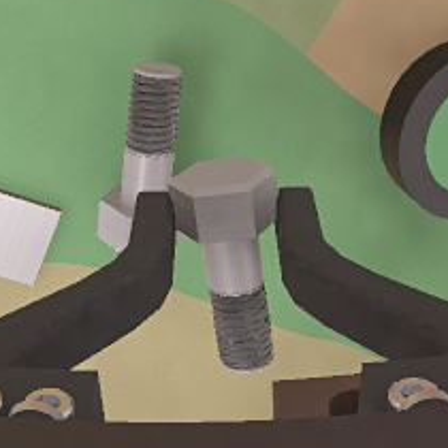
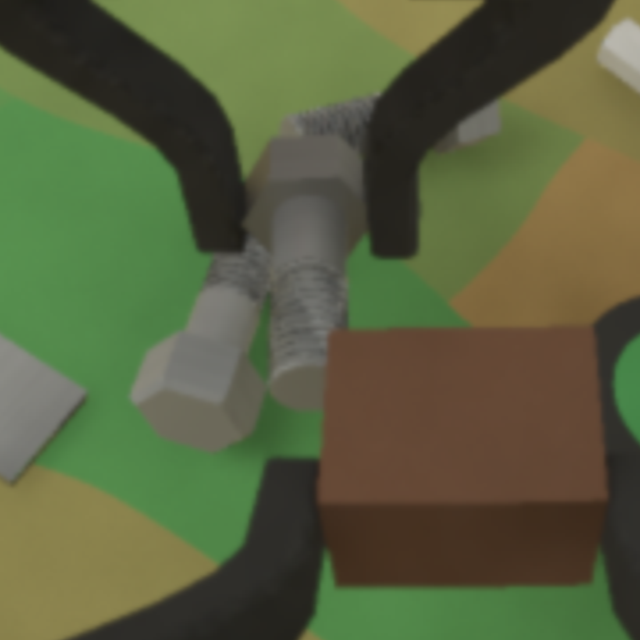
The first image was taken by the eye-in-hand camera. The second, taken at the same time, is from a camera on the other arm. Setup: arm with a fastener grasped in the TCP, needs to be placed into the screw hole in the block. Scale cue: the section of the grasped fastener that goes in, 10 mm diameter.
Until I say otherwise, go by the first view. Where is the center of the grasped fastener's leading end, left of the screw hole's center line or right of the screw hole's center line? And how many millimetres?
left, 19.2 mm

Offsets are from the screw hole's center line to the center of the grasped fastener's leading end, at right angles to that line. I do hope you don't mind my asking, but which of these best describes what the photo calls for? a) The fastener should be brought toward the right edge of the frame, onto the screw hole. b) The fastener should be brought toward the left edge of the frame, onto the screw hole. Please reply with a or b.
a

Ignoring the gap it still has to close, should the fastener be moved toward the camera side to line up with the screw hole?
Yes

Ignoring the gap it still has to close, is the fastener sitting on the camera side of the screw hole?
No

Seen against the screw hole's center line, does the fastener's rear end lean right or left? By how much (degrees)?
left, 5°

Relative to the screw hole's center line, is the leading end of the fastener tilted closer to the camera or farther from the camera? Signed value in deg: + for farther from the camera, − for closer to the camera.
-5

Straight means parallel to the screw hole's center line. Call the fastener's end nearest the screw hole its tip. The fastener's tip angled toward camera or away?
toward
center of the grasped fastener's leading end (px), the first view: (247, 359)
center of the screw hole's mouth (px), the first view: (357, 407)
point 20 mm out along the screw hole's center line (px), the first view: (359, 316)
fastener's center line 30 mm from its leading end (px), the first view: (226, 210)
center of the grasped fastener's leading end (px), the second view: (309, 388)
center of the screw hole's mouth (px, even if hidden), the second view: (466, 374)
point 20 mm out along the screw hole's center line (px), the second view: (464, 232)
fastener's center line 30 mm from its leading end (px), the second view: (309, 209)
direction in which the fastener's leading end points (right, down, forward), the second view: [0.08, 0.61, -0.79]
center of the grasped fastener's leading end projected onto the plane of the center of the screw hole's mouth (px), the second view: (307, 423)
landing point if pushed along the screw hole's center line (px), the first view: (248, 379)

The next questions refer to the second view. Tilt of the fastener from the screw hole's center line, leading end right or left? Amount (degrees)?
right, 4°

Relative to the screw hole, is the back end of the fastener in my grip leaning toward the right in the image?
No
